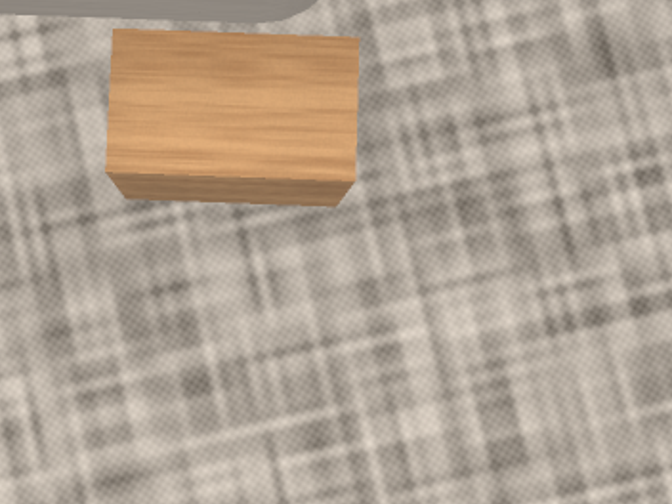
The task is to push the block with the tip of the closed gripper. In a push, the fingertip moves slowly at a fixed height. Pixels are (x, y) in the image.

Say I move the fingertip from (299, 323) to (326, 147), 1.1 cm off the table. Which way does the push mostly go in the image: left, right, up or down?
up

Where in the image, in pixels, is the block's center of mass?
(233, 124)

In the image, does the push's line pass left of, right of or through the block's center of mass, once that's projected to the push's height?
Right of it

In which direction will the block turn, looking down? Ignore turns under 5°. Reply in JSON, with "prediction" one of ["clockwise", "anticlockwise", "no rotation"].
{"prediction": "anticlockwise"}
